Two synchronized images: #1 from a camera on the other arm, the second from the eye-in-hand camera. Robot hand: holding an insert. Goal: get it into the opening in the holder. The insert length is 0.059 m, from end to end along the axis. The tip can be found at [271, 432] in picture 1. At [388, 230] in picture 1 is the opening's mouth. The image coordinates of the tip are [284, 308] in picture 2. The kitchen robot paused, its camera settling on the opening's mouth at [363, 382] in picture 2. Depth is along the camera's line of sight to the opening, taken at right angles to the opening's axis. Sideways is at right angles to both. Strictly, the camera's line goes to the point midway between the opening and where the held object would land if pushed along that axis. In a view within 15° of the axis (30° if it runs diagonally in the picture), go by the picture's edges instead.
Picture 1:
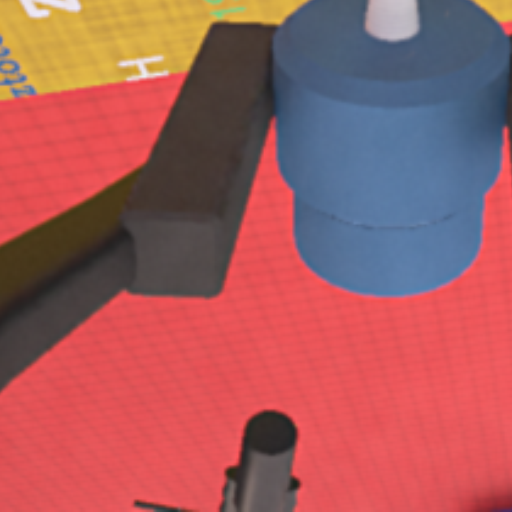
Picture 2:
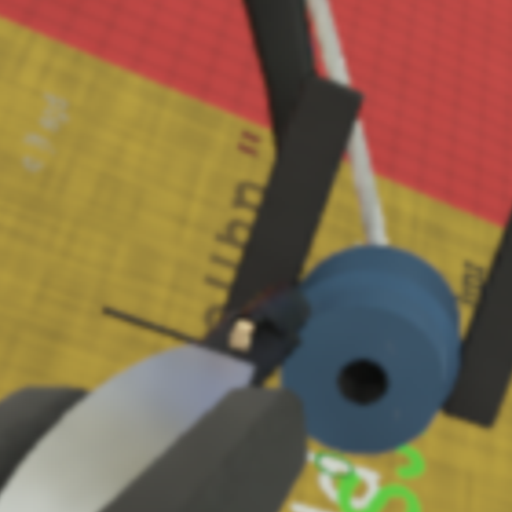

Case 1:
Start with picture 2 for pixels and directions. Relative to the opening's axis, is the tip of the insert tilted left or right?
Right

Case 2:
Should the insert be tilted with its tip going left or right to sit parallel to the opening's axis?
Left

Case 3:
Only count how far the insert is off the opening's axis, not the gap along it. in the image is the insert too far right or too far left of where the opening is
too far left

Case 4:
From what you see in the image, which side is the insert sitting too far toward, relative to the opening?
The left

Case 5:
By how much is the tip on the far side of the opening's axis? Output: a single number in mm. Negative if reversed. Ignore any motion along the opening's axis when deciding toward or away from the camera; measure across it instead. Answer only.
-11.7
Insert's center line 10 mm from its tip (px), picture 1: [259, 495]
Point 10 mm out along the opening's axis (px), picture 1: [386, 306]
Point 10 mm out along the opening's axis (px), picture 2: [355, 413]
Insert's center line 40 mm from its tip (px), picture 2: [130, 463]
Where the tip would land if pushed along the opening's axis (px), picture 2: [303, 266]
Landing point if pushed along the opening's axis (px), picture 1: [266, 306]

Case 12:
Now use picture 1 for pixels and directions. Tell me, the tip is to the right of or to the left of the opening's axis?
Left

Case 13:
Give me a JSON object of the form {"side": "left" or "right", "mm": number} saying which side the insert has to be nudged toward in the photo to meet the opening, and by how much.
{"side": "right", "mm": 11.9}

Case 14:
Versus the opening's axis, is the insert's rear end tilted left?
Yes

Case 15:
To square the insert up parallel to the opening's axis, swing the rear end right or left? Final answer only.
Right
